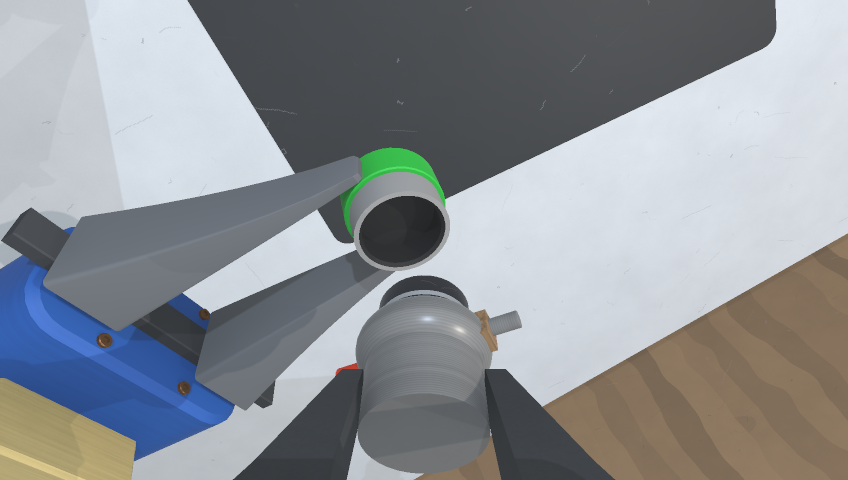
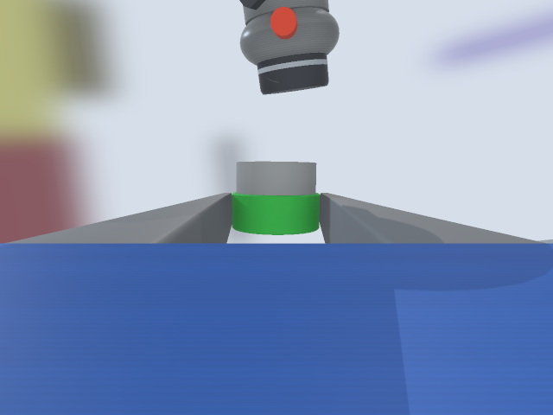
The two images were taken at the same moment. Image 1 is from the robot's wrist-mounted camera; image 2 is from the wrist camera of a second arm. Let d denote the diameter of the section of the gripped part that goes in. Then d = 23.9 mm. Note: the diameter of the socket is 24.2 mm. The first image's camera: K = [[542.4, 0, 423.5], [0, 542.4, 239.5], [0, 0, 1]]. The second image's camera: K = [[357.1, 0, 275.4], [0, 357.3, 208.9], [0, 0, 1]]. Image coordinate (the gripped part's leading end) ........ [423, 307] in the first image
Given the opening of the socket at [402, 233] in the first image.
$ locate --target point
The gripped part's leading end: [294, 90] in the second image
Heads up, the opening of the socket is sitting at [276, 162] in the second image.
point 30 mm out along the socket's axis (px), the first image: [425, 301]
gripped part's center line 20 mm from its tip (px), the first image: [423, 365]
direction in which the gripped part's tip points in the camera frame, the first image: [0.00, -0.58, 0.81]
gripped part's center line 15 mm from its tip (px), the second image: [289, 43]
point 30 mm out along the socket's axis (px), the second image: [277, 77]
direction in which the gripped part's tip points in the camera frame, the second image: [0.13, 0.95, 0.28]
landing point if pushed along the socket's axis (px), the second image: [293, 162]
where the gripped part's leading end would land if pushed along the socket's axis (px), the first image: [405, 250]
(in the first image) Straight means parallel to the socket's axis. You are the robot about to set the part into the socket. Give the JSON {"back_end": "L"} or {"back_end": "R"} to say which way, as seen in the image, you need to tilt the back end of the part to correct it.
{"back_end": "R"}
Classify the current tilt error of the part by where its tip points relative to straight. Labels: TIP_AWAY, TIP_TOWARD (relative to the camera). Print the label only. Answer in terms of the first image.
TIP_AWAY
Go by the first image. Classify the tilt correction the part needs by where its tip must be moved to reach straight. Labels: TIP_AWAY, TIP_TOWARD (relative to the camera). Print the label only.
TIP_TOWARD
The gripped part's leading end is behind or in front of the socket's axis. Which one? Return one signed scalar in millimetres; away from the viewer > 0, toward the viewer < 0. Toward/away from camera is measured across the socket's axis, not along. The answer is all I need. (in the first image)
+6.8
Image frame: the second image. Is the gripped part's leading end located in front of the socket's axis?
yes
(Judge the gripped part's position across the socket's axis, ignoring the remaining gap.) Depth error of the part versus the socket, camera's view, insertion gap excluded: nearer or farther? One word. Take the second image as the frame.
nearer
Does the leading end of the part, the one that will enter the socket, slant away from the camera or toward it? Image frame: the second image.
away
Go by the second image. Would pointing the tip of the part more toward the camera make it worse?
No
